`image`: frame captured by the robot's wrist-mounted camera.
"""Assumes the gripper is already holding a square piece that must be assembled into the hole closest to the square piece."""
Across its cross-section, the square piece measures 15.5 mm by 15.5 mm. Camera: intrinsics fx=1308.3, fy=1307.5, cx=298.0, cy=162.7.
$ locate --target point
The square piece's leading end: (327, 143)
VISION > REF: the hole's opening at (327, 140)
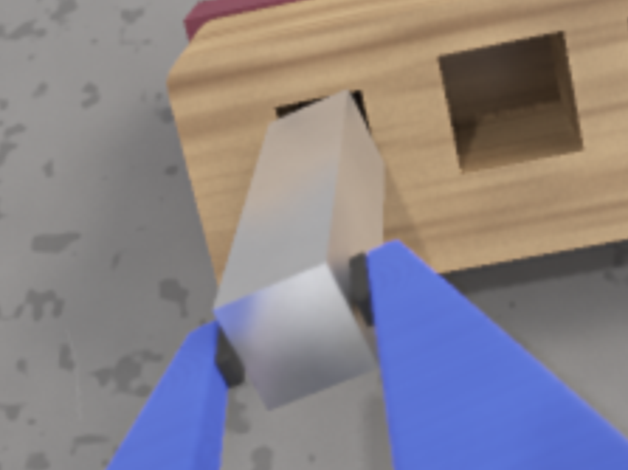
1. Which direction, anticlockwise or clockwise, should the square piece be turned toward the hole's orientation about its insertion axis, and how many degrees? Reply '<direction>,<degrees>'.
clockwise,12.9
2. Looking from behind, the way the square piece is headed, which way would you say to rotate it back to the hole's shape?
Clockwise.
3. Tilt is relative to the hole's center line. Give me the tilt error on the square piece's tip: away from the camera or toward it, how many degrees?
Toward the camera, 2.3°
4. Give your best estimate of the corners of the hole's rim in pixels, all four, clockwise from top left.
(274, 106), (361, 89), (379, 173), (294, 189)
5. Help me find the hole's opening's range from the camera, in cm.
23.6 cm
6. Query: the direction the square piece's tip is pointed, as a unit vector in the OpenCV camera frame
[0.07, -0.33, 0.94]
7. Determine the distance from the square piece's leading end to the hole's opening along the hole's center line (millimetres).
2.1
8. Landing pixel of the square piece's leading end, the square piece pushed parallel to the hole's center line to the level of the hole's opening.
(327, 140)
